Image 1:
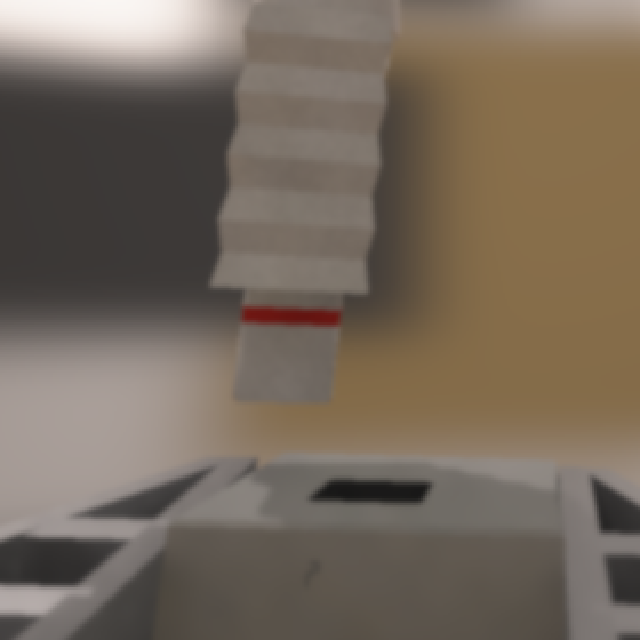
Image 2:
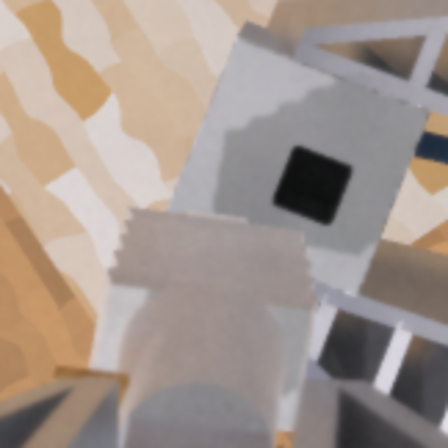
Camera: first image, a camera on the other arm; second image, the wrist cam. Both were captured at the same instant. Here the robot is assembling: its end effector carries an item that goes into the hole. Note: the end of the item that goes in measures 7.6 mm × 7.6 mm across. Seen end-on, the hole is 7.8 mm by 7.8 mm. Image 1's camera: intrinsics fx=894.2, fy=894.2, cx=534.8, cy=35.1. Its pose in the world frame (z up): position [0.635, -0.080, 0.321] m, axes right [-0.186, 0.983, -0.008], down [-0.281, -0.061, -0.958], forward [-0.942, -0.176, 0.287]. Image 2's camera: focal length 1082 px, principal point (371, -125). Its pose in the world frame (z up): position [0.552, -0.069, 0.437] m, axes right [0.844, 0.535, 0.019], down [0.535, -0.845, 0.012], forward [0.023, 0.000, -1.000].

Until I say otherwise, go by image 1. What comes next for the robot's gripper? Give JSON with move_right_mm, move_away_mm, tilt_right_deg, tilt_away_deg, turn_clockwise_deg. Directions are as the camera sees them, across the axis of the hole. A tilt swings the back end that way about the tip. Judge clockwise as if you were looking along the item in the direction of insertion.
{"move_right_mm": 7.2, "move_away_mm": -10.5, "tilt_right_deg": -1, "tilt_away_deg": 5, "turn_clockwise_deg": 12}
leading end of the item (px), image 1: (284, 393)
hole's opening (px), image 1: (373, 490)
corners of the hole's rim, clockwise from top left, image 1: (304, 501), (330, 478), (434, 481), (421, 504)
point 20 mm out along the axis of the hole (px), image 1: (393, 204)
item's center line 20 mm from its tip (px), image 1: (312, 148)
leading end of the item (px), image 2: (210, 245)
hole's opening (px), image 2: (312, 185)
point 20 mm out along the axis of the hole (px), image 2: (308, 238)
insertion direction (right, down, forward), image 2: [-0.04, 0.02, 1.00]
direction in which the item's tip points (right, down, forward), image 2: [-0.12, 0.02, 0.99]
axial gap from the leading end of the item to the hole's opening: 5.3 mm
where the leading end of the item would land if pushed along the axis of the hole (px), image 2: (215, 231)
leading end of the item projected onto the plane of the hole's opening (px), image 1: (277, 465)
